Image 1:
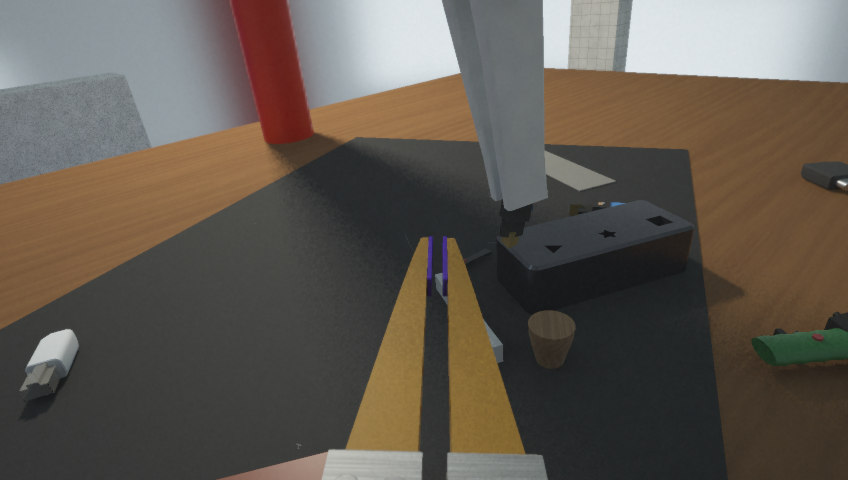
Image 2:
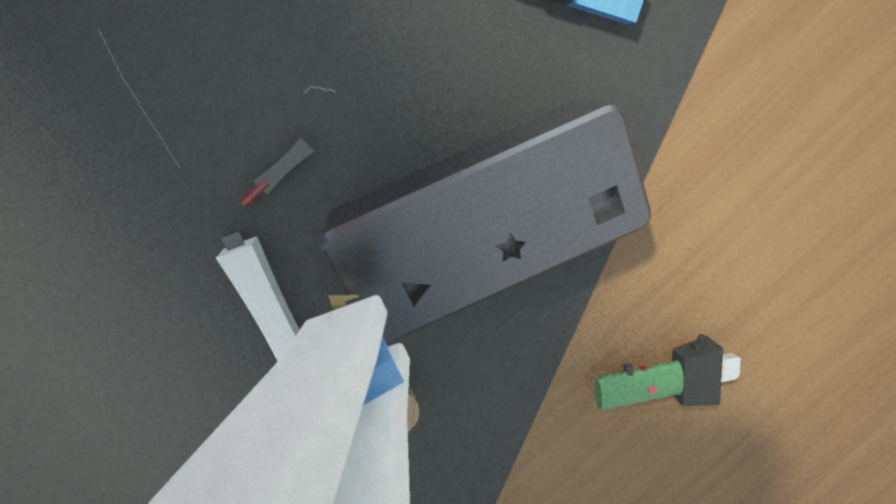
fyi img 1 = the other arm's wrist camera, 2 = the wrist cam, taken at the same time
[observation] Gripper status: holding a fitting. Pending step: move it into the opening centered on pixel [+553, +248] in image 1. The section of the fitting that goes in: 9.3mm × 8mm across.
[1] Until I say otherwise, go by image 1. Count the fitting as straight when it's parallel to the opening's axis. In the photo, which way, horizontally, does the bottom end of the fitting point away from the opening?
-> Left

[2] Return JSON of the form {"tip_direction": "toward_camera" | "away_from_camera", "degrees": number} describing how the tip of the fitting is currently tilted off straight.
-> {"tip_direction": "toward_camera", "degrees": 3}

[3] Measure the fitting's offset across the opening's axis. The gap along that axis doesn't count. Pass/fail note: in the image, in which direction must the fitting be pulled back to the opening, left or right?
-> Right
